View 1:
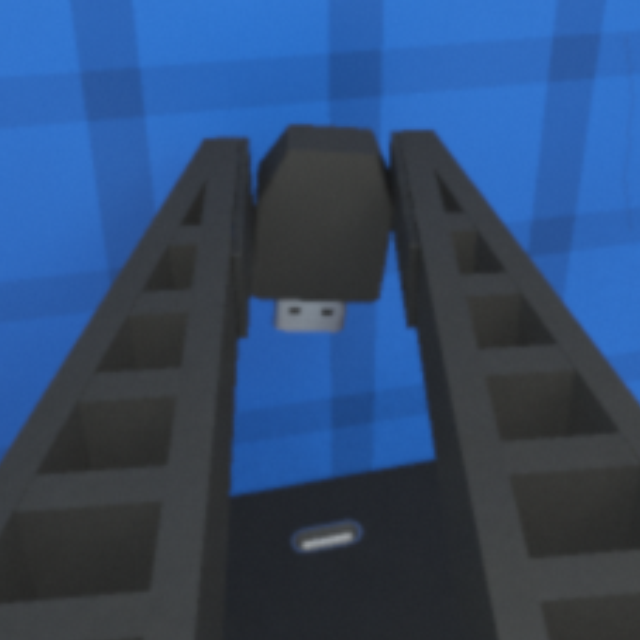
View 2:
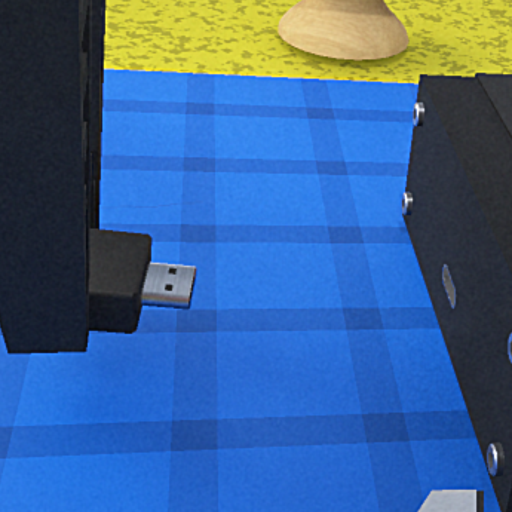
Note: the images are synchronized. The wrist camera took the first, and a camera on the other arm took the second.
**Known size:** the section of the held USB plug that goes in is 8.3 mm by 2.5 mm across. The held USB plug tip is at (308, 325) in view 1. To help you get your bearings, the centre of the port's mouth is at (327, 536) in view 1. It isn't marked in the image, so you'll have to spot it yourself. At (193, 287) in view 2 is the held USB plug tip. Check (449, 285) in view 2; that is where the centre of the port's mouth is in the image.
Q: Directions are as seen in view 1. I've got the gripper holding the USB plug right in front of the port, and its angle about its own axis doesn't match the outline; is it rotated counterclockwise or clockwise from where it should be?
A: It's rotated 7° clockwise from where it should be.

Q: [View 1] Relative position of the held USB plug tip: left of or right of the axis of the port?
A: Left

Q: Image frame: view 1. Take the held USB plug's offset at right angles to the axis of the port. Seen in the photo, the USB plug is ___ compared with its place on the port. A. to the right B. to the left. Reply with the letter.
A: B

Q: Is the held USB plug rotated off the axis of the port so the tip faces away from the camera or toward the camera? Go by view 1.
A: Away

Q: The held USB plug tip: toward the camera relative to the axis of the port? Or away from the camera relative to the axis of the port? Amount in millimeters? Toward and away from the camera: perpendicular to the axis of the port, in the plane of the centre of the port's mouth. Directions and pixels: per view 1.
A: Toward, 1 mm

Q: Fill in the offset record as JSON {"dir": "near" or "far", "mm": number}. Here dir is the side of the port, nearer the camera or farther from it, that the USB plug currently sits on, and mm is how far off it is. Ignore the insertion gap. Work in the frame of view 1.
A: {"dir": "near", "mm": 1}

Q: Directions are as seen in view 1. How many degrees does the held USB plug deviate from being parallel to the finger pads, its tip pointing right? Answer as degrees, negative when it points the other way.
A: -7

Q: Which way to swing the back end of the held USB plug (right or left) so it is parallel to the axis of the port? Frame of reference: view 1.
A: Left

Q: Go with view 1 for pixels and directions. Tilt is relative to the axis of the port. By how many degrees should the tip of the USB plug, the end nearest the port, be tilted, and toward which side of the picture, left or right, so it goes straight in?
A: 7° to the right
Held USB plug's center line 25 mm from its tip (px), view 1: (330, 145)
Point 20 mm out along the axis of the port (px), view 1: (323, 432)
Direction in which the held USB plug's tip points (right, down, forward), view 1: [-0.15, 0.85, 0.51]
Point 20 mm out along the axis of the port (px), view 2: (323, 287)
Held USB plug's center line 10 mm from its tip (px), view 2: (122, 281)
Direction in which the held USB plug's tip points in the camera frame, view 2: [0.97, 0.11, 0.20]
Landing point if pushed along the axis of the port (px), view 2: (452, 284)
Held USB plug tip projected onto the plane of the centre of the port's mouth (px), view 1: (317, 546)
